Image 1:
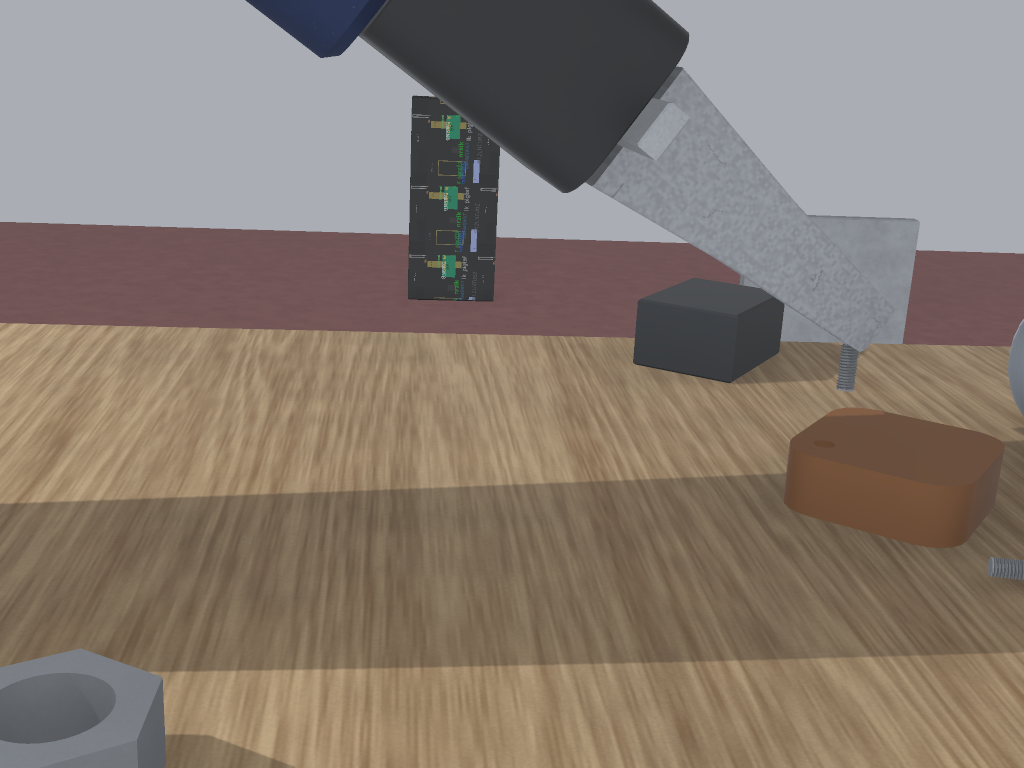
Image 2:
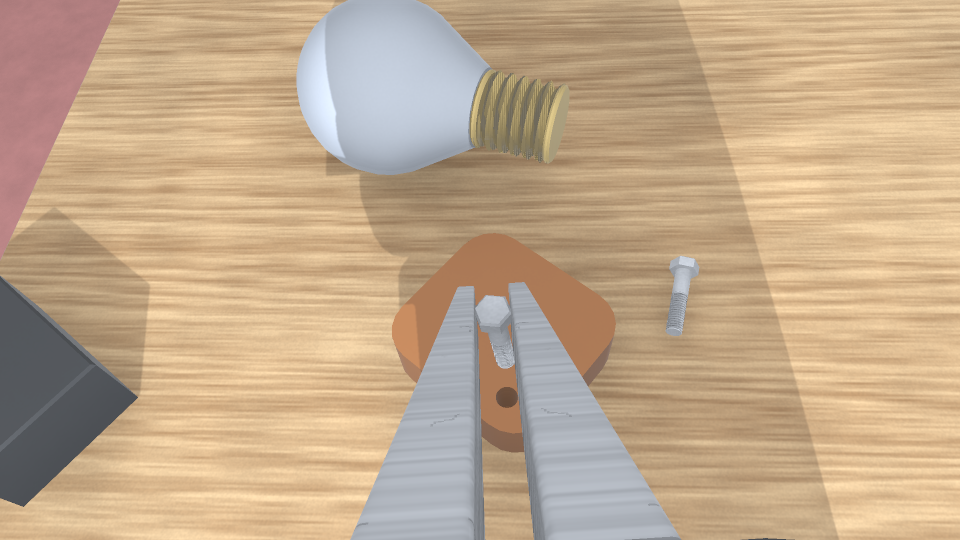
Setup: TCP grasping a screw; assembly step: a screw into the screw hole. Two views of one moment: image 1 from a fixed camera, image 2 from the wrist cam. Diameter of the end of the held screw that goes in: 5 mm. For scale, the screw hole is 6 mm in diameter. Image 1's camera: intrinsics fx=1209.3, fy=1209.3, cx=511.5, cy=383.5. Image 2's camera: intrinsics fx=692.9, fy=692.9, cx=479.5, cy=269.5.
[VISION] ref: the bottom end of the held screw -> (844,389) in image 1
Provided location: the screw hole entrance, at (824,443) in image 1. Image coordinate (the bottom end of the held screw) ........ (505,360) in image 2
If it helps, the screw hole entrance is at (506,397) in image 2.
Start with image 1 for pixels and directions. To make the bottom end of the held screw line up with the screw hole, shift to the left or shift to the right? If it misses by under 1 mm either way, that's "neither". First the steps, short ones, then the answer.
Tip at (844,389), screw hole at (824,443)
Gap along the axis ≈ 15.7 mm
Pushed straight in, it lands at (837,444)
Its miss has a component of 13.3 px to the right
Scale that way ≈ 3.75 px/mm
Offset = 13.3 / 3.75 = 3.5 mm
=> left

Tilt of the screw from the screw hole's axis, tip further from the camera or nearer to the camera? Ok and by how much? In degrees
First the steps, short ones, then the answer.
If it were straight, the screw would be seen about 74° from end-on
It's seen about 80° from end-on
Its top leans 80 - 74 = 6° further from the camera, so its tip points nearer to the camera
=> 6° nearer

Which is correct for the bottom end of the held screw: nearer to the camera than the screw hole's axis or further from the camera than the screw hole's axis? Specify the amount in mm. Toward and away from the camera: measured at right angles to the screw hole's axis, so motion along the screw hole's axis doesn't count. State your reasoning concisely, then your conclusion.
Image 1: tip at (844,389), screw hole at (824,443)
Image 2: tip at (505,360), screw hole at (506,397)
Let g be the gap along the axis, d the offset away from image 1's camera, and s the offset to the right in image 1
s ≈ 3.5 mm
In image 1 it looks 15.4 mm out along the axis: 0.95 g + 0.32 d = 15.4
In image 2 it looks 0.2 mm across the axis (right is positive): -0.91 d + 0.42 s = 0.2
Solving: g = 15.7 mm, d = 1.4 mm
=> 1.4 mm further
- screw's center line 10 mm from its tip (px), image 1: (849,353)
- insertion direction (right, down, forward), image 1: [-0.05, 0.96, 0.29]
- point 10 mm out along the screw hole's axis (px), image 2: (506,383)
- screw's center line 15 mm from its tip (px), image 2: (498,331)
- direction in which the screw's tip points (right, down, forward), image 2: [0.15, 0.55, 0.82]
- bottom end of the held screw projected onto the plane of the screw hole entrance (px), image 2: (506,383)

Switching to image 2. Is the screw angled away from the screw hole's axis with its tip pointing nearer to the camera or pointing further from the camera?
nearer

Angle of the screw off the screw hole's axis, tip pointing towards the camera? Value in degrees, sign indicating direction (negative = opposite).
2
